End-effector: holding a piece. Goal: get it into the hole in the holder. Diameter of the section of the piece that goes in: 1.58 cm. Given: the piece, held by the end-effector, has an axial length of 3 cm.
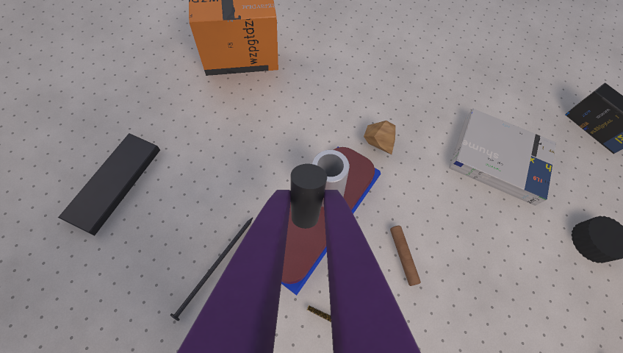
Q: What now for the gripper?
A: Swing the piece's tail end 4° left and 18° to the near side, pivoting on its tip. Move the piece 13.2 mm right and 40.2 mm to the far side. Then guide it straight in.

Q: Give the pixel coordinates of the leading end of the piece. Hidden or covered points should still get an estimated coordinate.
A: (304, 217)

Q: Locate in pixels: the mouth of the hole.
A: (330, 165)

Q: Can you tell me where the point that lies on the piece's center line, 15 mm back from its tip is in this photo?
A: (306, 198)

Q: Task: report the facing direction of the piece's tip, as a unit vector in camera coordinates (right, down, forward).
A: [-0.08, 0.72, 0.69]

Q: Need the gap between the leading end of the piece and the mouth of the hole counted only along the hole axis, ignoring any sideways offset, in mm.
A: 13.8

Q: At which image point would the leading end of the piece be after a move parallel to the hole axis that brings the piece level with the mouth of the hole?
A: (305, 226)

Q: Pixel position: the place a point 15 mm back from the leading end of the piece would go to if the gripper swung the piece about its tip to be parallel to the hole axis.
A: (304, 206)
